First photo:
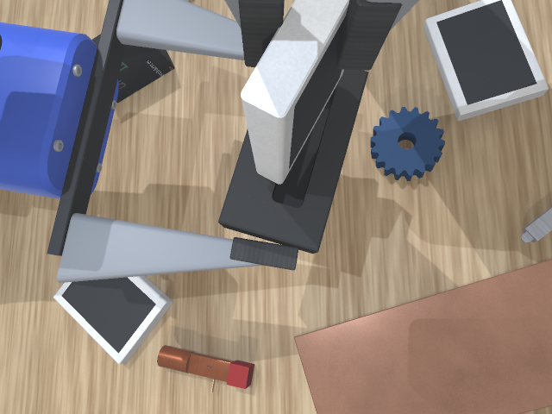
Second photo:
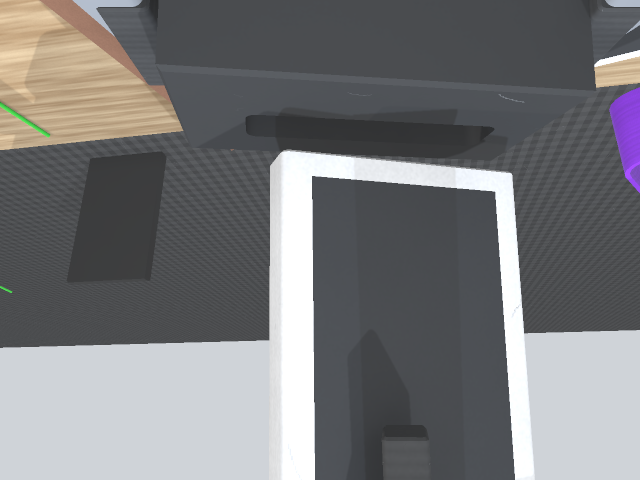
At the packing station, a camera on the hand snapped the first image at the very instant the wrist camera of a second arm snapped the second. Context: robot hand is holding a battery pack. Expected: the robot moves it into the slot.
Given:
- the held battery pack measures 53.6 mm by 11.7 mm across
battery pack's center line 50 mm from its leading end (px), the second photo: (404, 408)
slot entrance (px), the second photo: (368, 131)
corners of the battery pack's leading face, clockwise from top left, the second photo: (284, 149), (512, 172), (482, 184), (271, 165)
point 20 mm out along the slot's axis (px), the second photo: (369, 218)
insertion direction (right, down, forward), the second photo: [0.01, -0.99, 0.14]
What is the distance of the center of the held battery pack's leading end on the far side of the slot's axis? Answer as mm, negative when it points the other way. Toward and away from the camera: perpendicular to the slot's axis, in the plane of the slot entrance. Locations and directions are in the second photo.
-2
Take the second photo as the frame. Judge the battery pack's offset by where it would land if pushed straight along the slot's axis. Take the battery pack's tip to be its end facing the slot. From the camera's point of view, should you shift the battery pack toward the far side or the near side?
The far side
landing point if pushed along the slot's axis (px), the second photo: (394, 126)
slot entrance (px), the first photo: (304, 142)
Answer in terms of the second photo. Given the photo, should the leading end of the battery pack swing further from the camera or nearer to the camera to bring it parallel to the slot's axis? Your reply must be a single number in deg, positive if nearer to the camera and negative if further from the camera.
0.9
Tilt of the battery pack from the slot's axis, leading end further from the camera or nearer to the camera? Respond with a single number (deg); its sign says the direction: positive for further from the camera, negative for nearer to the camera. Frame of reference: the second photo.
0.9
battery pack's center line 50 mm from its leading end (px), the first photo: (309, 57)
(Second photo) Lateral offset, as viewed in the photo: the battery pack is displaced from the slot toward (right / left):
Right
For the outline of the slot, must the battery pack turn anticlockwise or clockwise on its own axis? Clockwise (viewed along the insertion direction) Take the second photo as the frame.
anticlockwise
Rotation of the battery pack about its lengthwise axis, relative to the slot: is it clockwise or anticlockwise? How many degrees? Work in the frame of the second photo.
clockwise, 12.0°
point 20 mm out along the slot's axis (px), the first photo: (308, 126)
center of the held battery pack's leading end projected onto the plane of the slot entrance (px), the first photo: (299, 128)
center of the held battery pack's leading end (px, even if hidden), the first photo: (300, 120)
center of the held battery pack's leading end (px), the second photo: (395, 168)
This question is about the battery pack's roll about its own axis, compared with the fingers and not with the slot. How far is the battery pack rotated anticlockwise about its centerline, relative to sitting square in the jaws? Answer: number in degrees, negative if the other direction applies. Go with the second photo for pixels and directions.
-27.3
